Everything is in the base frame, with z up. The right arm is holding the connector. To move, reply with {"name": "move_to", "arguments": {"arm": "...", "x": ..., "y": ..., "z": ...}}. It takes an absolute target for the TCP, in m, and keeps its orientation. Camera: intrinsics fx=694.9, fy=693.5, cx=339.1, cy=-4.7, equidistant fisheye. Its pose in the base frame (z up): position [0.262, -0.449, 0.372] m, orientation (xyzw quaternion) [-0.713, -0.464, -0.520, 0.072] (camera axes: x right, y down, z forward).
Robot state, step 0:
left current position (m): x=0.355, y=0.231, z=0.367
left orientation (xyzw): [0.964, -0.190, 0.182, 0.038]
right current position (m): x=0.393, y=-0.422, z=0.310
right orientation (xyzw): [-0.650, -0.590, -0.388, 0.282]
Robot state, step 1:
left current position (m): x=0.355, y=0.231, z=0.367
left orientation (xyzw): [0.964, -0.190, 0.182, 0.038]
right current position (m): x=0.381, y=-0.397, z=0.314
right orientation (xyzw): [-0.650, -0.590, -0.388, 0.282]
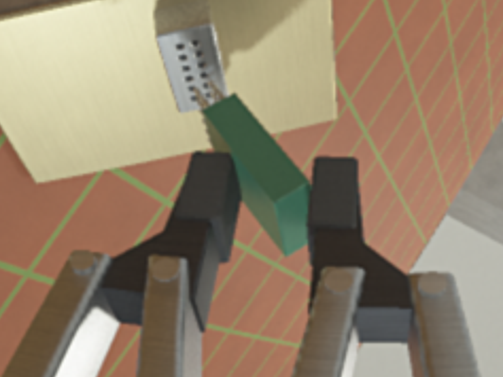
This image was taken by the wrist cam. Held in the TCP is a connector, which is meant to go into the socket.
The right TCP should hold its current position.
{"name": "move_to", "arguments": {"arm": "right", "x": 0.381, "y": -0.397, "z": 0.314}}
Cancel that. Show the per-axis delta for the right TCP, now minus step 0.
x=-0.012, y=0.025, z=0.004
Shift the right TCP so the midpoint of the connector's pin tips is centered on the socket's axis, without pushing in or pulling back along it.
{"name": "move_to", "arguments": {"arm": "right", "x": 0.376, "y": -0.398, "z": 0.313}}
